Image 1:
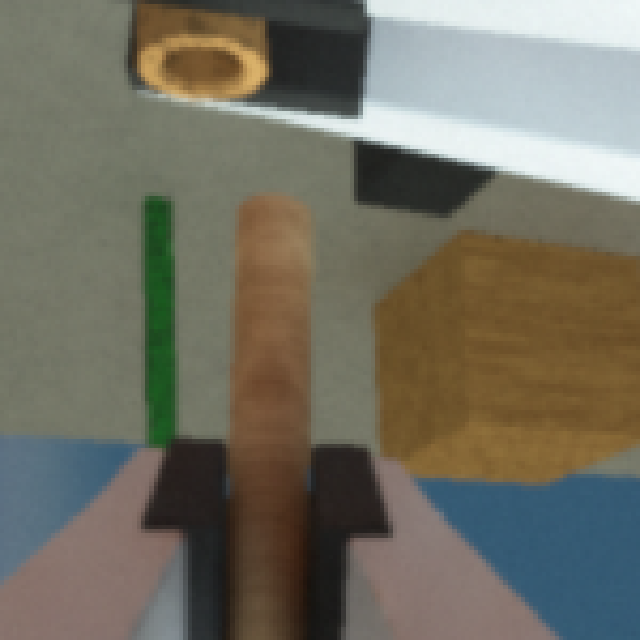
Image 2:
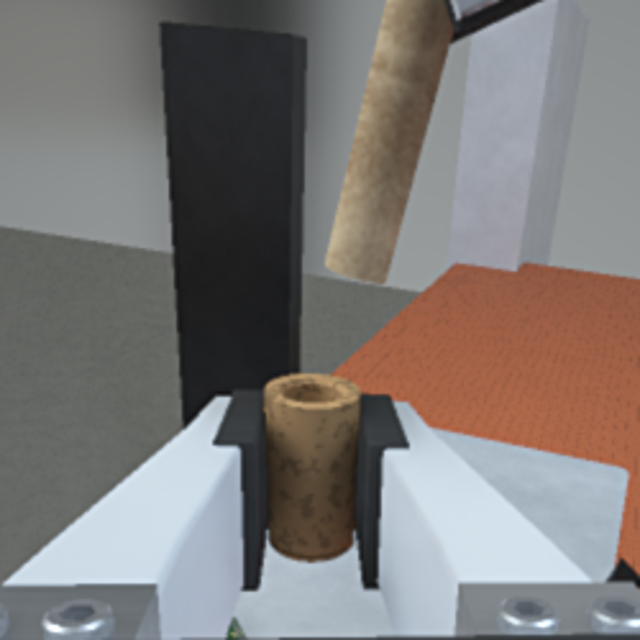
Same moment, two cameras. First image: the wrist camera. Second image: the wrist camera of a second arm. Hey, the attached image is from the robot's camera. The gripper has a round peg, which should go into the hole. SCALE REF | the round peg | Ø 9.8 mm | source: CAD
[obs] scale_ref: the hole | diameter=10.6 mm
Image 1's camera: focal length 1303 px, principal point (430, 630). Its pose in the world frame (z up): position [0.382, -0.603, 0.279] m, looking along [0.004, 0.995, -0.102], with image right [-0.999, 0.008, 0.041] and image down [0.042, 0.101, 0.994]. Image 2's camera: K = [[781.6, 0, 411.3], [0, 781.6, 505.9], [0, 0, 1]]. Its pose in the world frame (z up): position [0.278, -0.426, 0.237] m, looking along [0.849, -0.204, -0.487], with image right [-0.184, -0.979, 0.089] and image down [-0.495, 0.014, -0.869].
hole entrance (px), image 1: (202, 70)
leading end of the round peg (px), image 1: (274, 217)
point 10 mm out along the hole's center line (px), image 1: (204, 142)
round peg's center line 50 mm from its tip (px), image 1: (266, 587)
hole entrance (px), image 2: (313, 390)
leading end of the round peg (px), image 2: (355, 273)
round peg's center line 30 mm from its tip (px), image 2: (409, 58)
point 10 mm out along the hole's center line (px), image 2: (313, 335)
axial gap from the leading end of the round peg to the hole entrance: 22.9 mm
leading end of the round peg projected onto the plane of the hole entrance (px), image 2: (350, 411)
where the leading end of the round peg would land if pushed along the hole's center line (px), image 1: (269, 44)
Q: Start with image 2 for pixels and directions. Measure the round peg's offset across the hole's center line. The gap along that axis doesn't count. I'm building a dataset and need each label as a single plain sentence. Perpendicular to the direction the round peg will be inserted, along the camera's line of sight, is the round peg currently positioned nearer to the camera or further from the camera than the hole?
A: It is positioned nearer to the camera.
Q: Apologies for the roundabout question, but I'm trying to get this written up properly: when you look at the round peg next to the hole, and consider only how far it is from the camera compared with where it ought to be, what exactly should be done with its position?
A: Move it farther from the camera
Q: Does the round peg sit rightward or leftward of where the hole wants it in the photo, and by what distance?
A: Rightward, 6.6 mm
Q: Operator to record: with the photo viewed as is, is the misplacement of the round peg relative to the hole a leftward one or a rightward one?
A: Rightward
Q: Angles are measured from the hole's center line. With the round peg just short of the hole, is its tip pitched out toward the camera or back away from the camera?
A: Out toward the camera
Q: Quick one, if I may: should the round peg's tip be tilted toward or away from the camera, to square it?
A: Away
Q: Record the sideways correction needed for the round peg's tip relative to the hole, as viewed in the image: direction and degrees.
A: Right, 12°
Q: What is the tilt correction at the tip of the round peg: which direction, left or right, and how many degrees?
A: Right, 12°
